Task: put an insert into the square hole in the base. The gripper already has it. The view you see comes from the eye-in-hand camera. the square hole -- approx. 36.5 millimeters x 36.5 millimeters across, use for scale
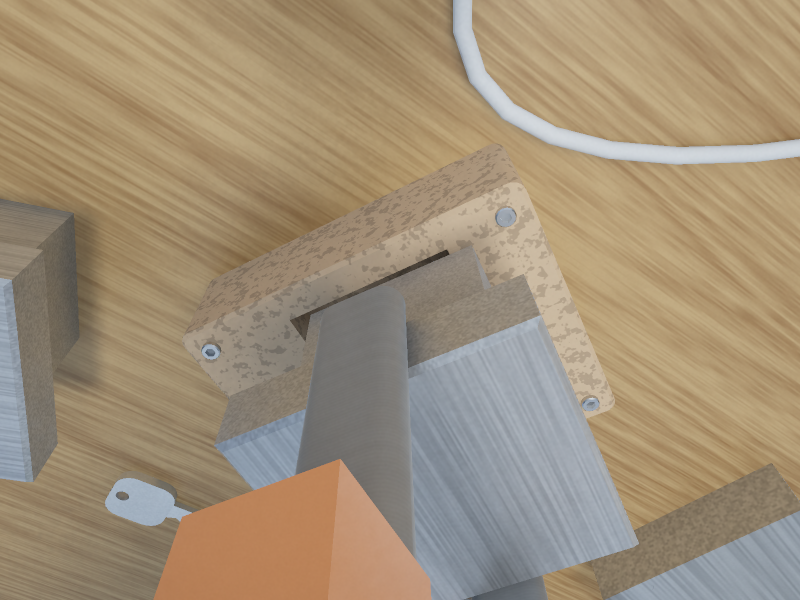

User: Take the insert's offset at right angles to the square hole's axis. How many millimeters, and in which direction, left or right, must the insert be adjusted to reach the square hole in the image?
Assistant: 4 mm, left

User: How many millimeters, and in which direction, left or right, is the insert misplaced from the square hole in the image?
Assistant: 4 mm, right

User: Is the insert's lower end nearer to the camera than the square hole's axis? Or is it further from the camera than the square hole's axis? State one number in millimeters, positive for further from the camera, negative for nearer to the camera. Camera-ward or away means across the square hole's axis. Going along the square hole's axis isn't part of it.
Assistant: -2

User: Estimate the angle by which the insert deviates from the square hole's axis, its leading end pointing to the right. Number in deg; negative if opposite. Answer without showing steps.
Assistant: 0

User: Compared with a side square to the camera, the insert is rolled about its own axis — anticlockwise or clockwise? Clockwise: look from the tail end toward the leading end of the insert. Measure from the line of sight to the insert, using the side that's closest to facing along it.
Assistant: Anticlockwise
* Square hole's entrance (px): (405, 350)
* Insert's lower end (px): (426, 347)
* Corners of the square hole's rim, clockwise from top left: (289, 320), (446, 249), (514, 377), (371, 433)
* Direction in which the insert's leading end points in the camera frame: [-0.02, -0.51, 0.86]
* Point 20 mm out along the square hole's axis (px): (408, 411)
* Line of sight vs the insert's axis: 35 degrees
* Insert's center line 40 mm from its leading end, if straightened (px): (439, 494)
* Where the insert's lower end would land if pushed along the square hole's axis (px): (425, 342)
